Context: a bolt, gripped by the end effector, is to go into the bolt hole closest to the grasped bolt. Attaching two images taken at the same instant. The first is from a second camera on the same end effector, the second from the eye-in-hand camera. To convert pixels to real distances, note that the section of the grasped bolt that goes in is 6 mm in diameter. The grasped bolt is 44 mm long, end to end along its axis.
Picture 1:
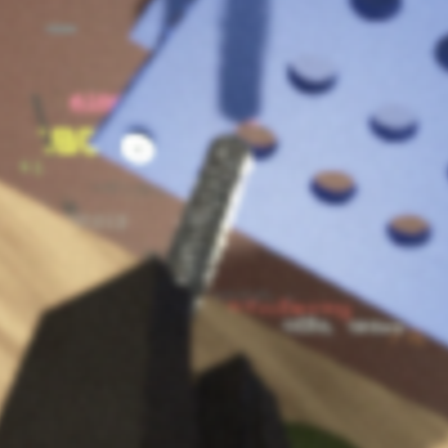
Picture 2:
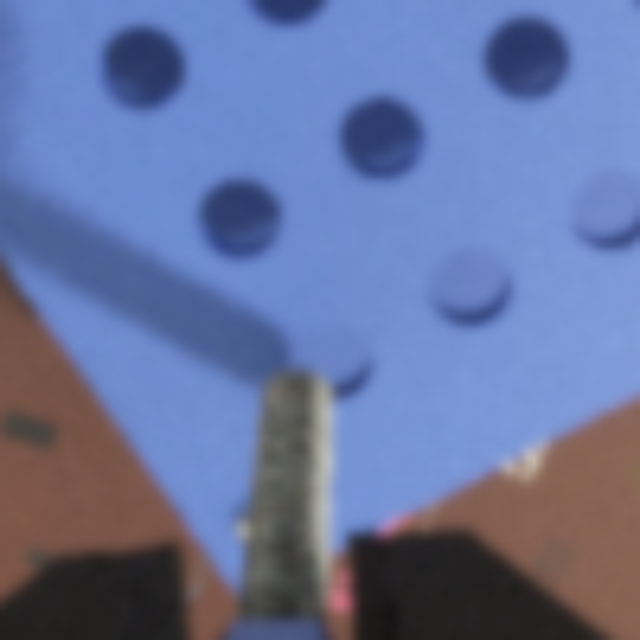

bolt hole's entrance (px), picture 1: (254, 142)
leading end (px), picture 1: (230, 148)
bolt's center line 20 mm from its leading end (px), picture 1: (192, 253)
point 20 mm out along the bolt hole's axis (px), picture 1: (229, 246)
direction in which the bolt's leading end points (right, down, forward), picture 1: [0.25, -0.63, 0.73]
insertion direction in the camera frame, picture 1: [0.18, -0.64, 0.74]
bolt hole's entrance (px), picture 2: (331, 363)
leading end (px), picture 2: (296, 398)
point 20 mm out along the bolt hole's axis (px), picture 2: (337, 473)
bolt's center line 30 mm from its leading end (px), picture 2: (282, 610)
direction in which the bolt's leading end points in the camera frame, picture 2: [0.04, -0.50, 0.86]
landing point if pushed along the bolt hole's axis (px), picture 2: (296, 378)
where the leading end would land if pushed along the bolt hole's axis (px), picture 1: (235, 130)
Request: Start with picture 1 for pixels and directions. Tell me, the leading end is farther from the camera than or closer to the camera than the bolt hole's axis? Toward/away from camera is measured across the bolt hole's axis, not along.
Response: closer
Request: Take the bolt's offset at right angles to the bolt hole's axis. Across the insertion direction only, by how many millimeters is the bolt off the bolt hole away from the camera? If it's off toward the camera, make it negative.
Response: -1.4 mm
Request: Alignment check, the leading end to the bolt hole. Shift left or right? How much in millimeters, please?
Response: right, 2.8 mm
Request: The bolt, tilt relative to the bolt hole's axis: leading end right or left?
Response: right
